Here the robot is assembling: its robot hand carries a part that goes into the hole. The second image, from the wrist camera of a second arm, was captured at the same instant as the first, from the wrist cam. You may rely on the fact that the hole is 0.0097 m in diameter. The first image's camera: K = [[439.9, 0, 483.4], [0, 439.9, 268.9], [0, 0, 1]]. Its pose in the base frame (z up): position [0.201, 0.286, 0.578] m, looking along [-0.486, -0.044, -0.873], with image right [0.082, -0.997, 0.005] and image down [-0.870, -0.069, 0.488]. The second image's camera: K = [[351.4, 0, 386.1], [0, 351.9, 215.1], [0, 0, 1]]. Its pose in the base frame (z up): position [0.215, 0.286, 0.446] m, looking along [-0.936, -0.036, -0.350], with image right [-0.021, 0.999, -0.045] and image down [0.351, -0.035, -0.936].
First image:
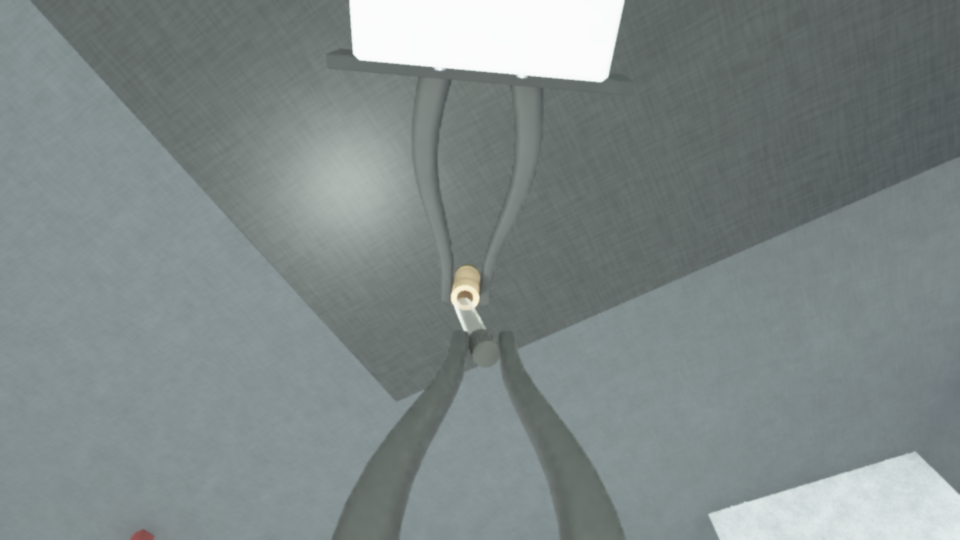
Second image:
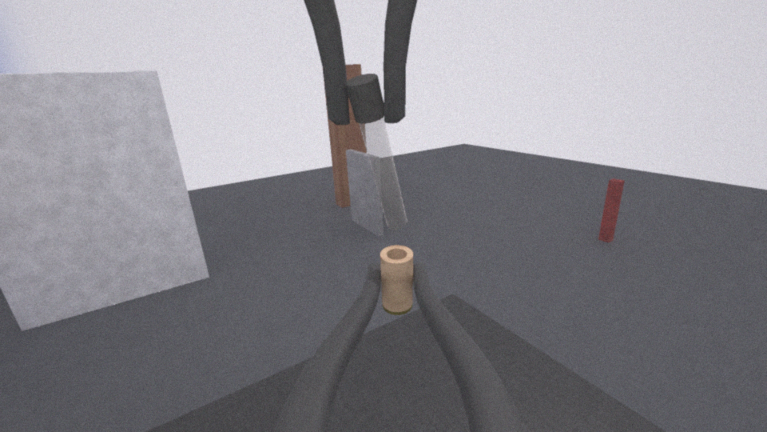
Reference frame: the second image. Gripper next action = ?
Swing the part's tail end 10° right and 11° away from the camera, pivoting on its tip. Shift the part 5.1 mm away from the camera. Then slide it straight in.
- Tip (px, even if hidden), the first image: (463, 305)
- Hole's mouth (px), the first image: (465, 298)
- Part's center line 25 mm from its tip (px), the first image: (470, 321)
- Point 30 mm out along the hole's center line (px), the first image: (462, 325)
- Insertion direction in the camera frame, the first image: [0.01, -0.39, 0.92]
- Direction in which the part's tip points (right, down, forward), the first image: [-0.19, -0.22, 0.96]
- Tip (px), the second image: (397, 223)
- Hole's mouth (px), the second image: (396, 253)
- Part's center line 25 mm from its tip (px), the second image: (385, 175)
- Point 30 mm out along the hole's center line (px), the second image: (396, 195)
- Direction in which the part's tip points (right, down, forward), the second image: [0.21, 0.78, 0.60]
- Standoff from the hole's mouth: 18.7 mm
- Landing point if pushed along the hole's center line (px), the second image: (397, 260)
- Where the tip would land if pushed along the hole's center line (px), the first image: (464, 289)

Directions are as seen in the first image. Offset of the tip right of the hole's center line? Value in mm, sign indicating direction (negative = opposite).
-0.6

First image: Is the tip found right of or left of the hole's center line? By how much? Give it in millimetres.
Left, 0.6 mm
